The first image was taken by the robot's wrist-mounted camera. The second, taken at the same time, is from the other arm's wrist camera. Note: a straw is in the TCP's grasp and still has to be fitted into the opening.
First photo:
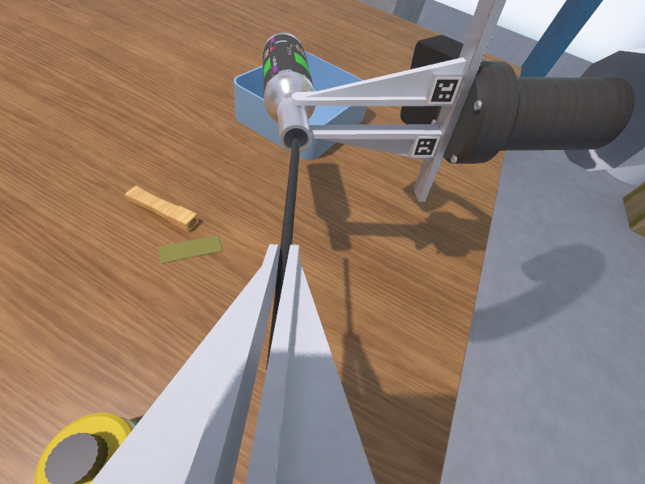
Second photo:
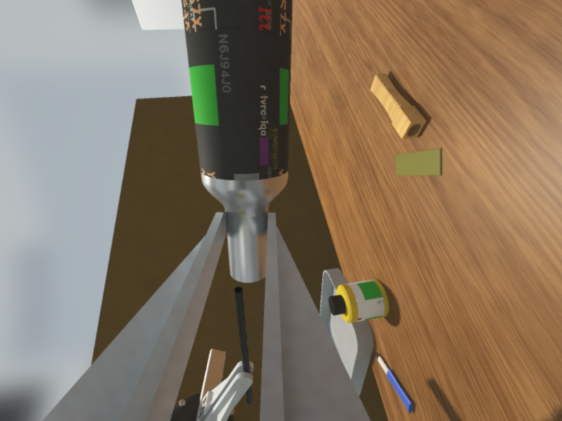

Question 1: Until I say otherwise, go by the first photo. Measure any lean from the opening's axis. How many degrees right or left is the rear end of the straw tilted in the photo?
8° left.
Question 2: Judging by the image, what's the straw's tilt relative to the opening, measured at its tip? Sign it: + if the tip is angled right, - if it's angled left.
8°
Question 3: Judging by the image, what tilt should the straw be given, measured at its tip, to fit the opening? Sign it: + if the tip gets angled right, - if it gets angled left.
-8°
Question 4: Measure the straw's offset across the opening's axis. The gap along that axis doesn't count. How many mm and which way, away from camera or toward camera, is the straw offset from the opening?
6 mm toward the camera.
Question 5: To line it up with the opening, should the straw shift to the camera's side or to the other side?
the other side
